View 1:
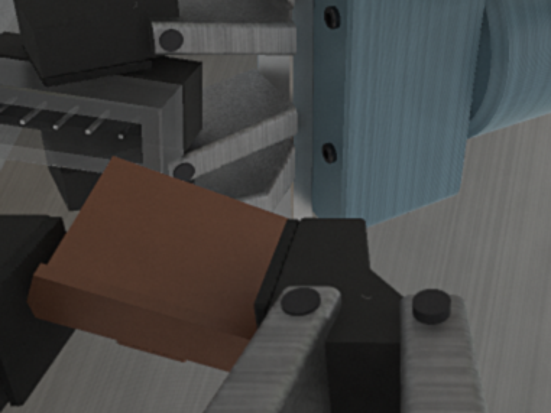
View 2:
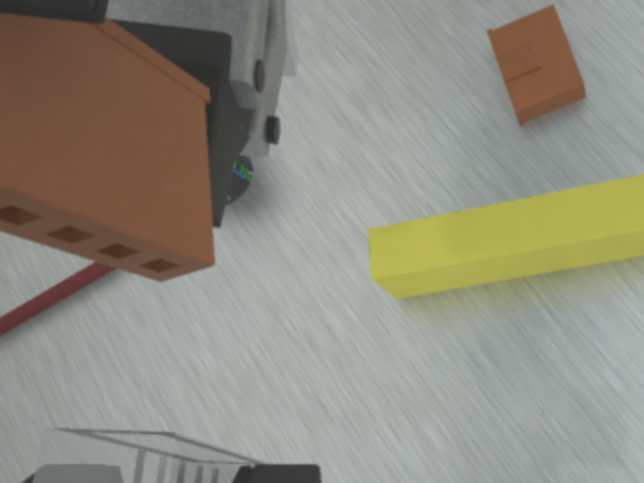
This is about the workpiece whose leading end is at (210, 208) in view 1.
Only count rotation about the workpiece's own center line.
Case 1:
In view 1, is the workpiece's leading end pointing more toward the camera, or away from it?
away
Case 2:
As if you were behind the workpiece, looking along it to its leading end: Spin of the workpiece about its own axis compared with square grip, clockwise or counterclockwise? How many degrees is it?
clockwise, 27°
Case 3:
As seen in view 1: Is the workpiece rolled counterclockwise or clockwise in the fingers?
clockwise
